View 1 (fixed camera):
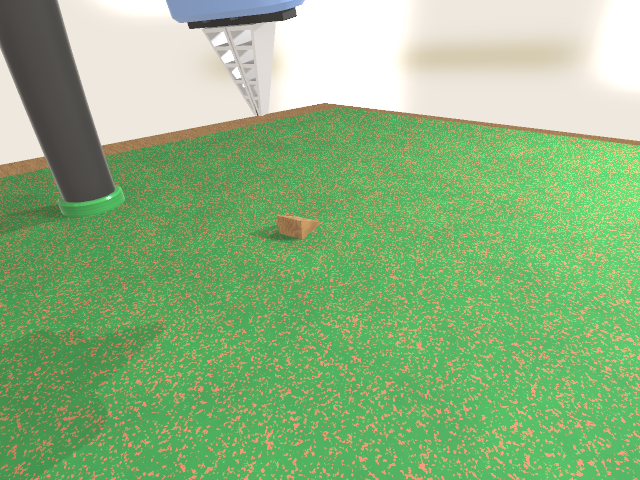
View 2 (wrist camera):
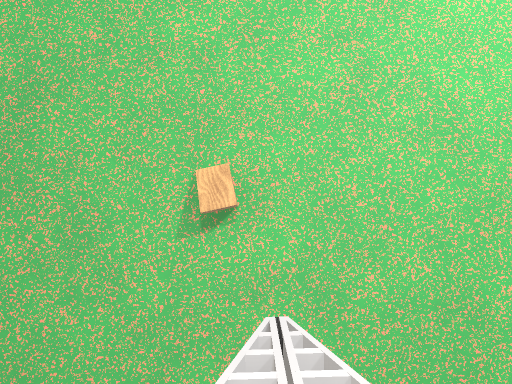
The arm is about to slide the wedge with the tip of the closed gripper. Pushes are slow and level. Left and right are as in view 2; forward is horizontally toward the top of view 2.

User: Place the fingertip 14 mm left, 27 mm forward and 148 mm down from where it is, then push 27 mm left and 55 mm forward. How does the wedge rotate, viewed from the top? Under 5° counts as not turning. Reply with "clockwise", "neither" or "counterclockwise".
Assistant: counterclockwise
